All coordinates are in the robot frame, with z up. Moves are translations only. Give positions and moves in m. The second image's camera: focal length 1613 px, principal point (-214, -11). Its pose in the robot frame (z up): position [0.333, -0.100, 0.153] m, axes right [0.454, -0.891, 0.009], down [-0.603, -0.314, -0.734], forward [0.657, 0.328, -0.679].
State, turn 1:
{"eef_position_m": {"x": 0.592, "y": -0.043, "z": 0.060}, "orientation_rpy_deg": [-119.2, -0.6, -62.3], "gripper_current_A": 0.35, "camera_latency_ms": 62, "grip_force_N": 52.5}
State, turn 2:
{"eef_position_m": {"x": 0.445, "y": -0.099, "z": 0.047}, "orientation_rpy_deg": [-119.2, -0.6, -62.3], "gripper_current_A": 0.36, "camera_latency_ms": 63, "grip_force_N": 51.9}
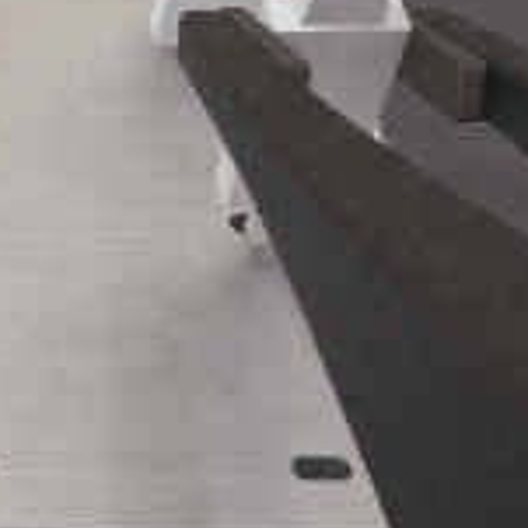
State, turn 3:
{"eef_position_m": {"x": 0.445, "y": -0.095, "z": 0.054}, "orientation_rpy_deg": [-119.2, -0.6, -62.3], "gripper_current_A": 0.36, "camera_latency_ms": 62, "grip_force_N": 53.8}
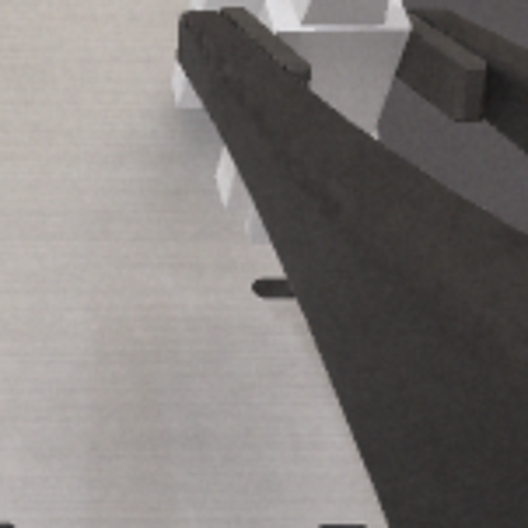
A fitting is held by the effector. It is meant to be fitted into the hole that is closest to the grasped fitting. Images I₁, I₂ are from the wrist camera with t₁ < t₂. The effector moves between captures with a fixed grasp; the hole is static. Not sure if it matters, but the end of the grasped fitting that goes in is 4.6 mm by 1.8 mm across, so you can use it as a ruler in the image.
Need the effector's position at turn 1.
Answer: {"x": 0.592, "y": -0.043, "z": 0.060}
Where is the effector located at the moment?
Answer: {"x": 0.445, "y": -0.095, "z": 0.054}
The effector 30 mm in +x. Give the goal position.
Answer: {"x": 0.475, "y": -0.095, "z": 0.054}
